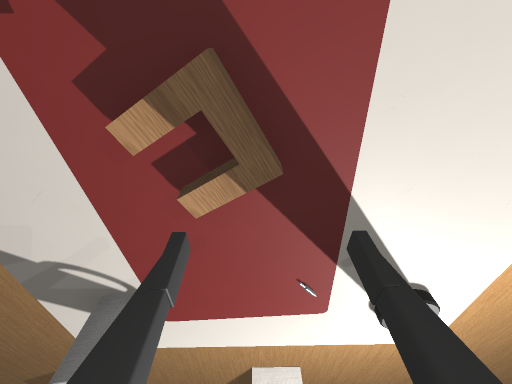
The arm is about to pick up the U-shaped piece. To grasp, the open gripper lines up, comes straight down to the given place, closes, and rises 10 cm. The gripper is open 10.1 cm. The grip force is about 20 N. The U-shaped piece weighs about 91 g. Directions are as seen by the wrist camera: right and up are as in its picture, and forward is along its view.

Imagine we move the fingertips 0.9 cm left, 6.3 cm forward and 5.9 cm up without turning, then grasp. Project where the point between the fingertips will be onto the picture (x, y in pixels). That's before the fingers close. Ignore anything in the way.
[254, 161]

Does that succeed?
Yes

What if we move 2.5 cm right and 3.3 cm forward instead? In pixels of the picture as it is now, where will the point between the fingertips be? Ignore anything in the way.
[299, 231]

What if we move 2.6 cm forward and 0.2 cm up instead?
[267, 229]

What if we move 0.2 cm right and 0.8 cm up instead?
[271, 228]

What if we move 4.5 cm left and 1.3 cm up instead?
[197, 220]
